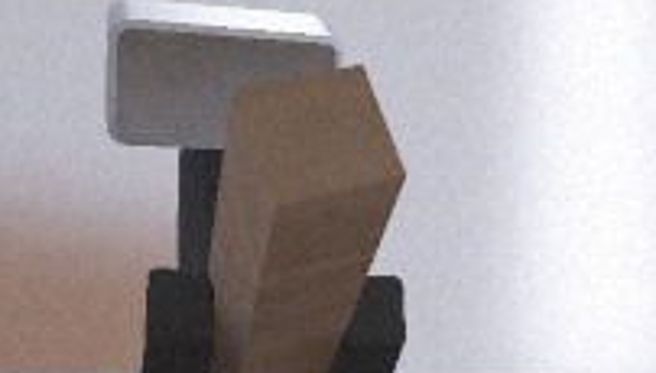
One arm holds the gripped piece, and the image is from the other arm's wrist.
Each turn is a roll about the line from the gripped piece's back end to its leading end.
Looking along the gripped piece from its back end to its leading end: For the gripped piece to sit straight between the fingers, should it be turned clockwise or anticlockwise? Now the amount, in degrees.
18.7° anticlockwise
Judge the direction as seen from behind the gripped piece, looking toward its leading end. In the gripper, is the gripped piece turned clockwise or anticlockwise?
Clockwise
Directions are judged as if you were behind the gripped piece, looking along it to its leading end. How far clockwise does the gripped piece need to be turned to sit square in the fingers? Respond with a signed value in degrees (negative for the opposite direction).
-18.7
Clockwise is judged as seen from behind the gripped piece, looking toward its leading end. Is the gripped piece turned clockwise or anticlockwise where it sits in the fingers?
Clockwise
